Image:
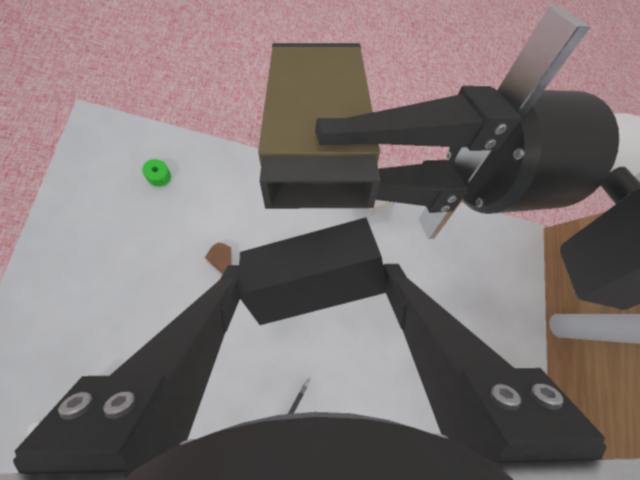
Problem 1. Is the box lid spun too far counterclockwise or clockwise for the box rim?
Counterclockwise
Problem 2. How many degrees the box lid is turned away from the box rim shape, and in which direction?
13.1° counterclockwise
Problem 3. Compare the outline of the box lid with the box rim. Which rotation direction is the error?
Counterclockwise
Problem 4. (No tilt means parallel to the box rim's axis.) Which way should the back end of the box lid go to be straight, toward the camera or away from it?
Away from the camera, by 12.4°.
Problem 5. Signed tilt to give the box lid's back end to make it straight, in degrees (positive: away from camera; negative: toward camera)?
+12.4°
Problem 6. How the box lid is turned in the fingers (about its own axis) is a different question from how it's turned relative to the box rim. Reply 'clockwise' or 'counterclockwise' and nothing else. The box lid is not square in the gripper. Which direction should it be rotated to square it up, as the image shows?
clockwise
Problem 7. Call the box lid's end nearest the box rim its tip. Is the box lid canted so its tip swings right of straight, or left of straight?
Left
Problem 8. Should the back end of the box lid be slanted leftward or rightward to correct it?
It should be slanted leftward.
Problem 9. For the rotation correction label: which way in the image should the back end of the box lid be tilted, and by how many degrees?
Left, 6.9°
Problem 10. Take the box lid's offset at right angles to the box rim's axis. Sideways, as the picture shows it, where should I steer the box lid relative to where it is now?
Further right
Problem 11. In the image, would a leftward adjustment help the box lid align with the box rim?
No
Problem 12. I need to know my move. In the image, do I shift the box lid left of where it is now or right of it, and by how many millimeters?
Right of it, 5.1 mm
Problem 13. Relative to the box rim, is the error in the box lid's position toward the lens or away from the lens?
Away from the lens
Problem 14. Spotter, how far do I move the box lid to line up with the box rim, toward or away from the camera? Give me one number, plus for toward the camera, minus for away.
+16.4 mm
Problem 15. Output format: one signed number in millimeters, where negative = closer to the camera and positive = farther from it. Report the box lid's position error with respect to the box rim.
16.4
